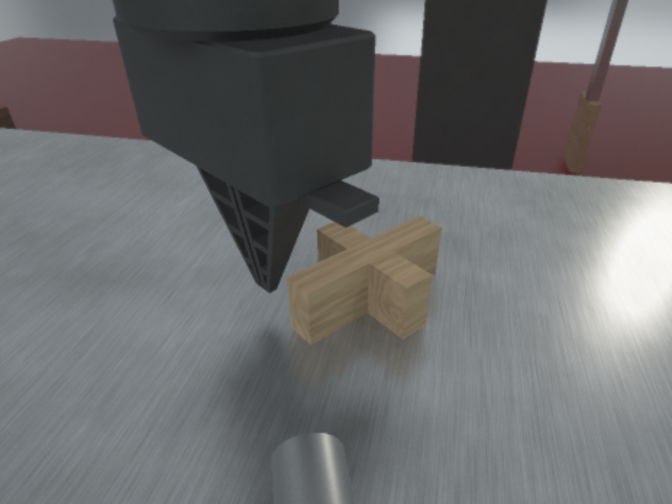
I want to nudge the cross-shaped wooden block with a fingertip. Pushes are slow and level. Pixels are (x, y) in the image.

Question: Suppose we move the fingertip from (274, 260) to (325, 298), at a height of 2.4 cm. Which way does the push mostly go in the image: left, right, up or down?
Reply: right

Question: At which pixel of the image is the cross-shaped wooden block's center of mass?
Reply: (369, 275)

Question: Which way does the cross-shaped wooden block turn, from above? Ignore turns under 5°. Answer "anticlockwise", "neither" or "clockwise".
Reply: anticlockwise
